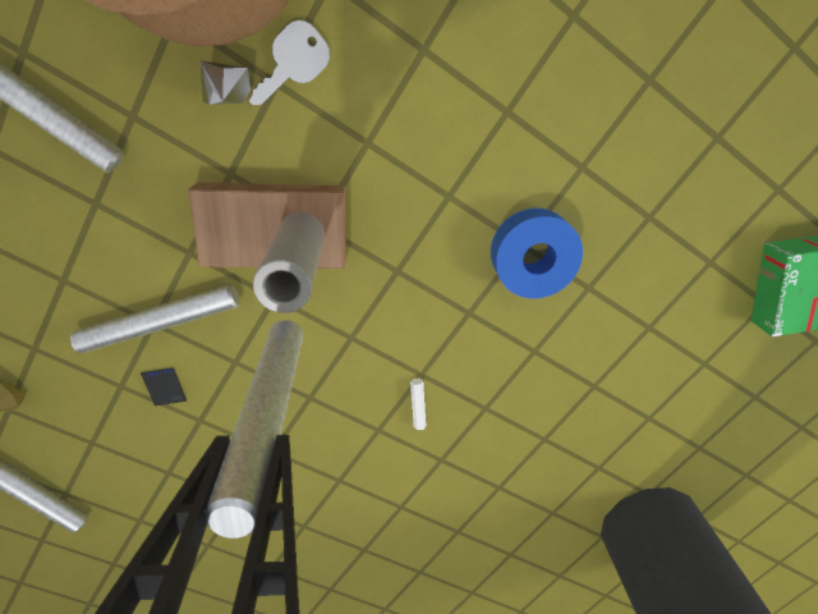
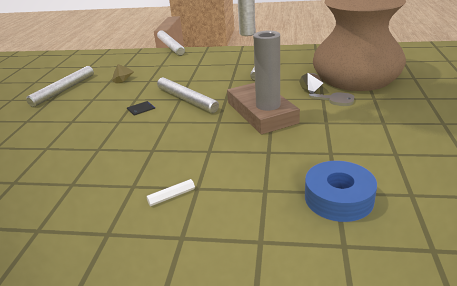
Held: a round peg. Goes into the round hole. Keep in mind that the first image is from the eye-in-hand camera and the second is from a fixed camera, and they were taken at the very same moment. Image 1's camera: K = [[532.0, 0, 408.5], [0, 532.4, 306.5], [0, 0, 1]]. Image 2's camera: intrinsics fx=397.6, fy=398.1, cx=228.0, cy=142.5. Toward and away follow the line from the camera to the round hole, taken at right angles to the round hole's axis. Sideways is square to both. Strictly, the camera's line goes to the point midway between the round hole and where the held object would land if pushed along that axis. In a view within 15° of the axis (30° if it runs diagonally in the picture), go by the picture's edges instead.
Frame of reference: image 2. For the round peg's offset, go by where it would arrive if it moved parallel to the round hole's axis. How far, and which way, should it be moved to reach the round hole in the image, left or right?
15.1 mm right
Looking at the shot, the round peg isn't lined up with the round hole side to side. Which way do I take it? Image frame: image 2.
Right
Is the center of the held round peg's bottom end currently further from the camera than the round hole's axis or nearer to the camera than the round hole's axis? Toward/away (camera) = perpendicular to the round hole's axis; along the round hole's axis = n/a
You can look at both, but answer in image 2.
nearer
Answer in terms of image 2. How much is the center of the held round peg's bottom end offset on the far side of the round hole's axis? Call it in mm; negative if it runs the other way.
-8.8
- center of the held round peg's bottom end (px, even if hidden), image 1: (286, 333)
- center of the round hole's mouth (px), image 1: (282, 287)
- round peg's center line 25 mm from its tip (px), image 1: (276, 369)
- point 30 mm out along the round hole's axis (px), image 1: (268, 326)
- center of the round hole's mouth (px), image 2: (266, 34)
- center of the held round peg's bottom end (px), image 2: (247, 34)
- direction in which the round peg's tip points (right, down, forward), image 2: [0.07, 0.85, 0.53]
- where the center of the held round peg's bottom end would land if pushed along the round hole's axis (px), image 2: (247, 38)
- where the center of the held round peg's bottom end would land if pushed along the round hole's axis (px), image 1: (288, 328)
